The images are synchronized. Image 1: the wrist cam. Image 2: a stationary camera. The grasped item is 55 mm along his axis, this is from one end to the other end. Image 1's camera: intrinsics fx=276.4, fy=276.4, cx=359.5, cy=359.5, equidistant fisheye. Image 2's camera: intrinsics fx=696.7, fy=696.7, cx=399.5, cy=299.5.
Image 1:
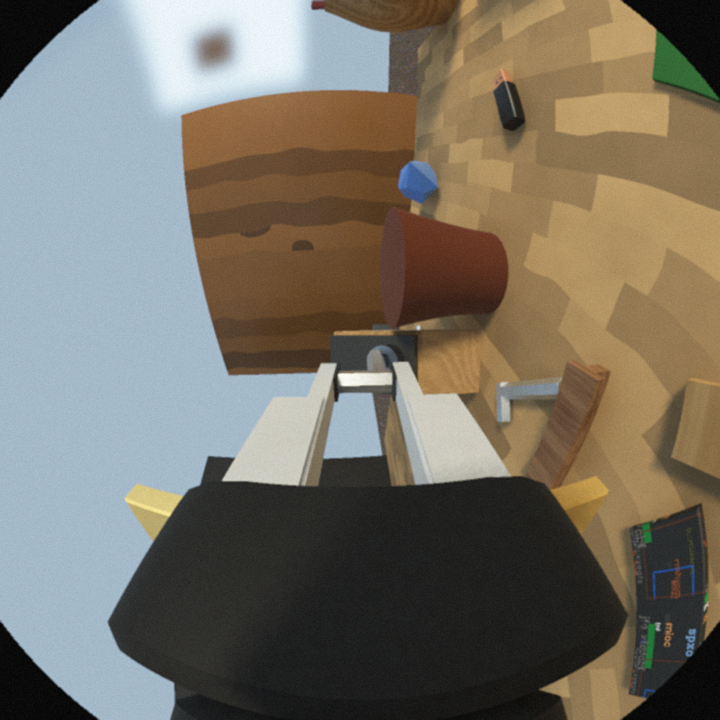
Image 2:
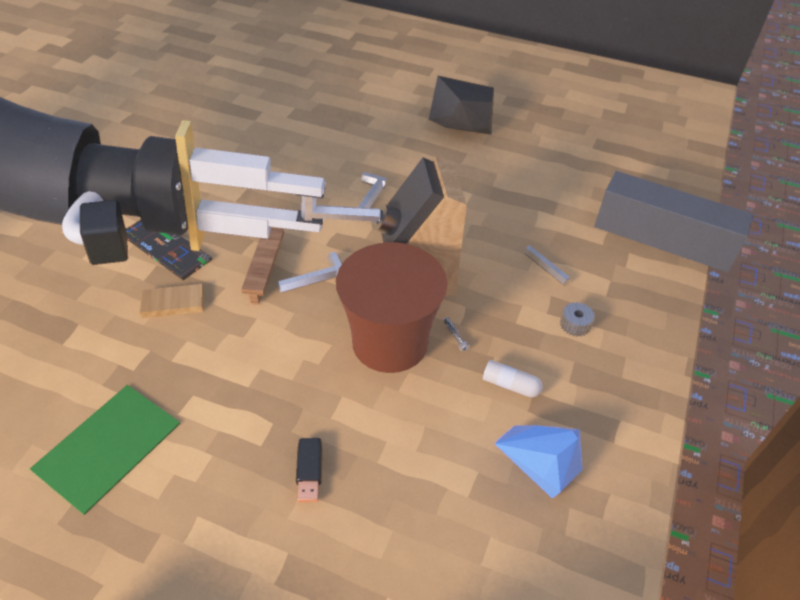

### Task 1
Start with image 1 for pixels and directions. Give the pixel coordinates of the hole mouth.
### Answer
(382, 362)

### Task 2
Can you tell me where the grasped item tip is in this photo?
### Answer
(374, 356)

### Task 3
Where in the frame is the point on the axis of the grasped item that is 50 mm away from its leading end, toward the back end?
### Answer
(379, 381)

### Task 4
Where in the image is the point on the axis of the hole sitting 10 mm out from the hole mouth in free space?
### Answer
(375, 364)

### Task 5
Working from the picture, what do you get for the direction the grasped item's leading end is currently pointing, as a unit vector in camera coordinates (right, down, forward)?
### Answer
[0.01, -0.22, 0.98]

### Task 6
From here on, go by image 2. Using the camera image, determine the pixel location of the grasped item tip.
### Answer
(379, 215)

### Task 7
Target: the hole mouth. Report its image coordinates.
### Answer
(378, 216)

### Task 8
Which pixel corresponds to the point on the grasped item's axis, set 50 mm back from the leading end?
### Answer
(308, 211)

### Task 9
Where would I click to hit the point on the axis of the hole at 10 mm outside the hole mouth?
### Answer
(366, 212)

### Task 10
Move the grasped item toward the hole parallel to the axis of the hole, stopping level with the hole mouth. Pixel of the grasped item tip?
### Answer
(382, 216)

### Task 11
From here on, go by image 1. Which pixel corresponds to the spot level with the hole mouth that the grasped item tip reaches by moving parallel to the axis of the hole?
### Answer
(376, 356)

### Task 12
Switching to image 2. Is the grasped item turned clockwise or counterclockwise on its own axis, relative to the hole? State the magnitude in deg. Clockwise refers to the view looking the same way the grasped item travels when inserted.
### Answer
clockwise, 1 degree

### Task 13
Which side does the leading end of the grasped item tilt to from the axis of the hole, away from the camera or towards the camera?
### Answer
towards

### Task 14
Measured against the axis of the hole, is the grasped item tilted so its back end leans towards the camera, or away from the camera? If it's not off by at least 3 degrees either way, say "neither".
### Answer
away

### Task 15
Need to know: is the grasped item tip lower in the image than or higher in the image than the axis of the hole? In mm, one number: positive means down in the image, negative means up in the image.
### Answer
-1

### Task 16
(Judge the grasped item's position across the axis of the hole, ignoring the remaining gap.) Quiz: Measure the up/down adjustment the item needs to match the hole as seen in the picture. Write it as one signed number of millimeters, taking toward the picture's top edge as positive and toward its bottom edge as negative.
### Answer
-1 mm

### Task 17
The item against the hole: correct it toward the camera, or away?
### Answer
away

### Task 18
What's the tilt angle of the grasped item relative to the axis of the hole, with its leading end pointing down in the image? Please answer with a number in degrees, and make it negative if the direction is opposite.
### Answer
-17

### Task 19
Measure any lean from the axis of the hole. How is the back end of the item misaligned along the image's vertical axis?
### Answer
Tilted down

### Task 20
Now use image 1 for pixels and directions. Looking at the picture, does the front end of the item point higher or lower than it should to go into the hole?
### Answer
higher

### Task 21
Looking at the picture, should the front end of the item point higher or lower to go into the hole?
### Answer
lower

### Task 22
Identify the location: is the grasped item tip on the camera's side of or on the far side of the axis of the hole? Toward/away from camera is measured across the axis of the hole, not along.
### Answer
far side

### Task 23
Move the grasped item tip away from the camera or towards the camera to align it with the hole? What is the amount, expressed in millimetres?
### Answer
towards, 3 mm
